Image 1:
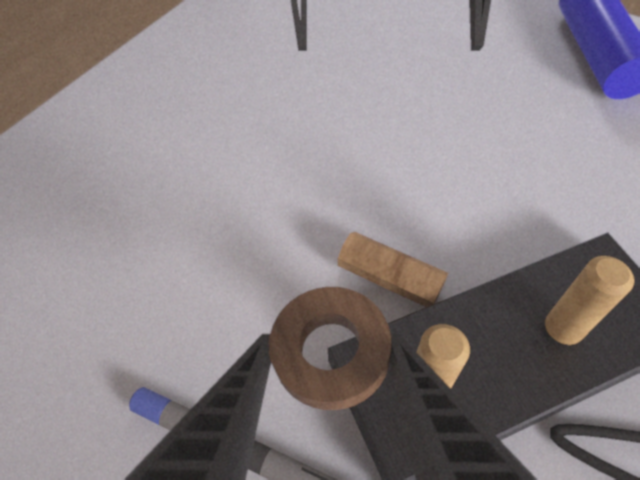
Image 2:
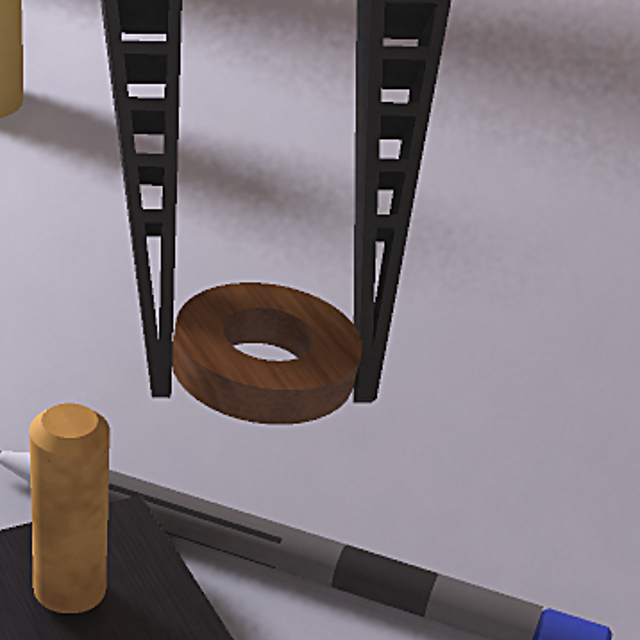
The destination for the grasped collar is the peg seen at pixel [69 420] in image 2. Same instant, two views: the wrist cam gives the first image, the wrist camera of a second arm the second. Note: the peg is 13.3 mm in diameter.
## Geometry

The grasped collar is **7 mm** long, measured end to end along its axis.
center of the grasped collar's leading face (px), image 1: (331, 351)
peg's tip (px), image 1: (446, 343)
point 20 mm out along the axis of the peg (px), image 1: (460, 311)
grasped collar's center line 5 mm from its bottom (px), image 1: (329, 343)
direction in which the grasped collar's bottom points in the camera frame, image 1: [0.09, 0.55, 0.83]
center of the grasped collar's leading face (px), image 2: (261, 369)
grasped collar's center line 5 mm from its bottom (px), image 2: (266, 343)
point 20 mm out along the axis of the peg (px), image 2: (69, 316)
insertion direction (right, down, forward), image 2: [-0.02, 0.73, 0.69]
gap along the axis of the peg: 8 mm
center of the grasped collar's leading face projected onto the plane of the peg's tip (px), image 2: (257, 407)
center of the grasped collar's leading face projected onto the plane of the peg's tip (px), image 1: (331, 362)
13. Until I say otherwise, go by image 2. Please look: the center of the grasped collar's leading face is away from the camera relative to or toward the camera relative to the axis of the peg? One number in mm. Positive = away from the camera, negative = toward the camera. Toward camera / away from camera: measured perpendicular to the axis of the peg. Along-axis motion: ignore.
6
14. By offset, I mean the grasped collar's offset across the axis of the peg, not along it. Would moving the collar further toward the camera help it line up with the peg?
Yes
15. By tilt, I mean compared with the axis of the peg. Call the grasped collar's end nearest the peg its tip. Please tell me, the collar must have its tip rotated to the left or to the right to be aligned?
To the right.
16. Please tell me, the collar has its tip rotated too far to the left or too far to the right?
Too far to the left.
